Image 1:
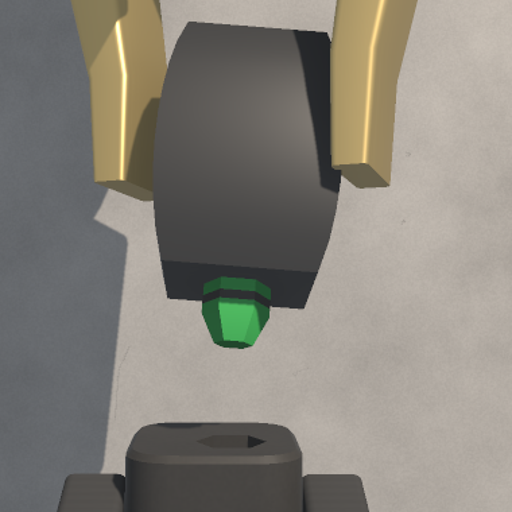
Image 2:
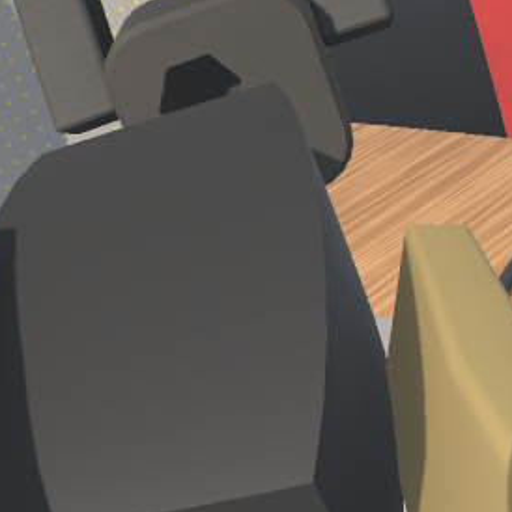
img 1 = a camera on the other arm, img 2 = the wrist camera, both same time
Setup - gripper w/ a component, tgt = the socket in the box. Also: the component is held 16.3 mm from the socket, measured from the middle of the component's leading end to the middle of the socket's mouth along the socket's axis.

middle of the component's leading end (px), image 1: (233, 344)
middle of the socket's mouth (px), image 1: (231, 441)
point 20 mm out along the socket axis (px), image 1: (232, 322)
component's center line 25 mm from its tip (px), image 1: (243, 209)
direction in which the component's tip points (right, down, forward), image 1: [-0.07, 0.92, -0.39]
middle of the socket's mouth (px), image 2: (201, 96)
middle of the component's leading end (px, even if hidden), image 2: (195, 140)
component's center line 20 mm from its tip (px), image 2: (195, 260)
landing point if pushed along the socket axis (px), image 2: (200, 99)
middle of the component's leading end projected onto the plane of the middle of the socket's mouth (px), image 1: (232, 441)

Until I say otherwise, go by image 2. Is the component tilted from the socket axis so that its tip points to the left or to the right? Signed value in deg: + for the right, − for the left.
-5

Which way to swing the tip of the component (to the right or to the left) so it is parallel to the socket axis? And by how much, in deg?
5° right

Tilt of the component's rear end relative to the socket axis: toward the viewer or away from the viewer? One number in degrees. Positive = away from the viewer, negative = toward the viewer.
+18

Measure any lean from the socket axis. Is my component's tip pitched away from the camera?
No.

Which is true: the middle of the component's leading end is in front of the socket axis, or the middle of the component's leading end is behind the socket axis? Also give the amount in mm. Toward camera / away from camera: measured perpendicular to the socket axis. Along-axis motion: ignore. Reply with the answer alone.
0 mm

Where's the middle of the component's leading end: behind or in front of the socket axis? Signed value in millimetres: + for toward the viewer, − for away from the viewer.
0
